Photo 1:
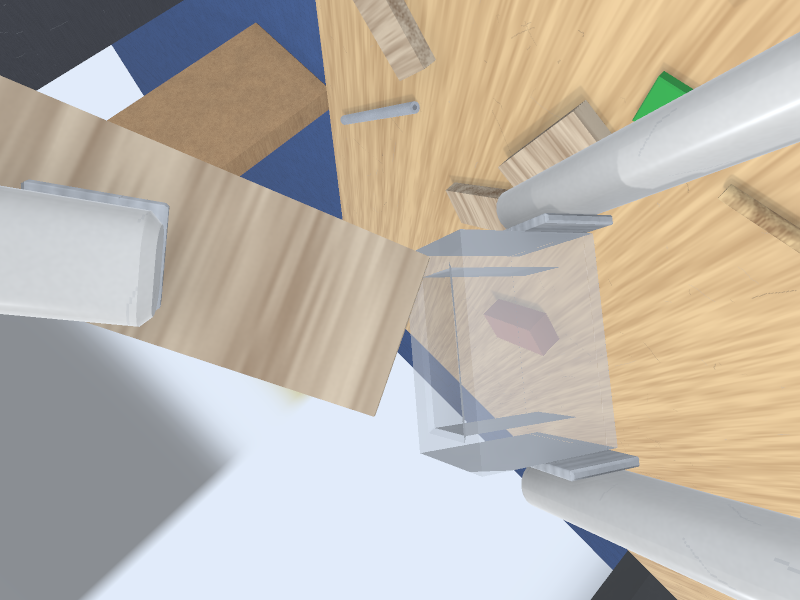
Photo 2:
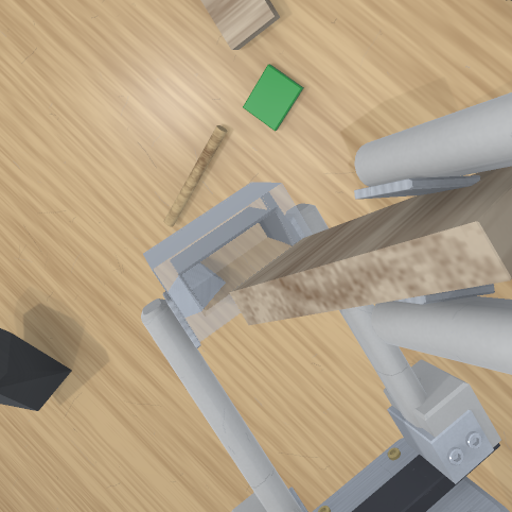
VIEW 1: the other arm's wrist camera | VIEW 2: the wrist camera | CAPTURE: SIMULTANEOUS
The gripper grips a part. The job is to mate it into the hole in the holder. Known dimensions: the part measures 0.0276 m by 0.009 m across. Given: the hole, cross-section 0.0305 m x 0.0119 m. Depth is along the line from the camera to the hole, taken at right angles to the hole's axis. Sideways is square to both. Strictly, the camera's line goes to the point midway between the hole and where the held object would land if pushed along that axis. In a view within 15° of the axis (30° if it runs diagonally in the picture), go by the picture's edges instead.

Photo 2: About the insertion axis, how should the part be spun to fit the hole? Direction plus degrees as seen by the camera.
CCW 5°
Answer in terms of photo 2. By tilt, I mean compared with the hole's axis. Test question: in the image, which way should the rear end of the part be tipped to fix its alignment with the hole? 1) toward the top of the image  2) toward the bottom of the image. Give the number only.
2
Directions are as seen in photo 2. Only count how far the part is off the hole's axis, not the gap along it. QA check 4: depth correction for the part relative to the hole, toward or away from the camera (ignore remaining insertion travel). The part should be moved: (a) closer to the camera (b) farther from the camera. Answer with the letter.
a
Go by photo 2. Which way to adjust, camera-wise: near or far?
Near.
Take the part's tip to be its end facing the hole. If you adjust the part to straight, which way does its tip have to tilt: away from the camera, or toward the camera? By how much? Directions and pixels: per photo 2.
Away from the camera, 5 degrees
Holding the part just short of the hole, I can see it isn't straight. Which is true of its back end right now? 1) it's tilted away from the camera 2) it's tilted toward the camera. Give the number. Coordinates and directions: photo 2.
1
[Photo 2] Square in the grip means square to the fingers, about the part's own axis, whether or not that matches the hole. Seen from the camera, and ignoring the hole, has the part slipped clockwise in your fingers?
No
